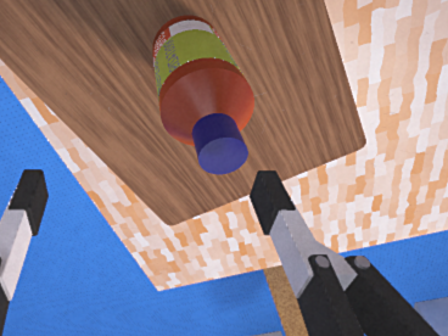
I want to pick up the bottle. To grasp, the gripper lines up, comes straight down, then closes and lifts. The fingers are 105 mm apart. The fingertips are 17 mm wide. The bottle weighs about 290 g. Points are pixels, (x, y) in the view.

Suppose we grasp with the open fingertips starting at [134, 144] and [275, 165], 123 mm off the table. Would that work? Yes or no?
No
